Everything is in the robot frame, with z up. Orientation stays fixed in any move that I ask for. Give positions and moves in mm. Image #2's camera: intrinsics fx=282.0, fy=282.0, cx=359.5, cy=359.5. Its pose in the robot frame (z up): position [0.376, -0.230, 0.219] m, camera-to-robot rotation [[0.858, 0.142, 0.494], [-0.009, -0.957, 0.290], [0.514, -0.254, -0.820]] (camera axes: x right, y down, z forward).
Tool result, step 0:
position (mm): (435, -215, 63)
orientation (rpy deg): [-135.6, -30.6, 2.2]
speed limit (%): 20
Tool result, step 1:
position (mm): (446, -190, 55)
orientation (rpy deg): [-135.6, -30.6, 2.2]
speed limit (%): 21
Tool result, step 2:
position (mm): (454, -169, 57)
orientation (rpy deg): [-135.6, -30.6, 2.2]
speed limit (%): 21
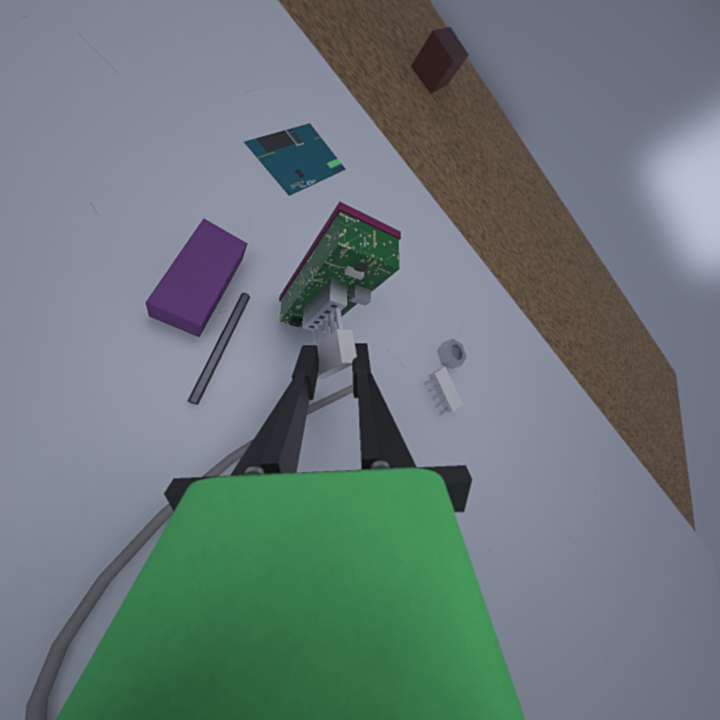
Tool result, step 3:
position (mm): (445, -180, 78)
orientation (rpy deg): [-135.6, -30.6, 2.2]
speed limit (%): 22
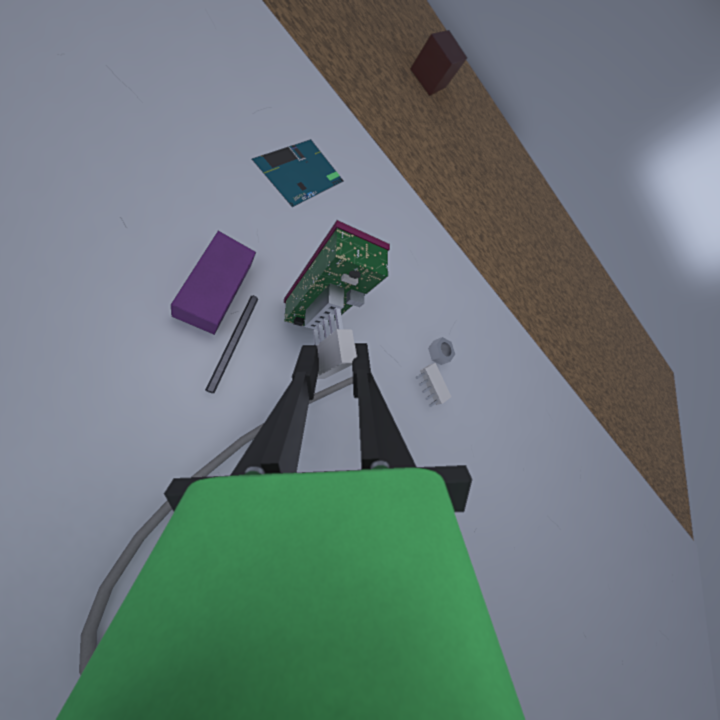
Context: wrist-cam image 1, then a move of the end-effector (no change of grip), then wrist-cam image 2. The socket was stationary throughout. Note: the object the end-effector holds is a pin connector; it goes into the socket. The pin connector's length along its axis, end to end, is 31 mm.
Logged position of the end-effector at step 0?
(435, -215, 63)
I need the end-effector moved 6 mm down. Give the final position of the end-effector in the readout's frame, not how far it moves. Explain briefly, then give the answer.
Now at (445, -180, 78)
Move by (0, 0, -6)
x: 445 + 0 = 445
y: -180 + 0 = -180
z: 78 - 6 = 72
=> (445, -180, 72)
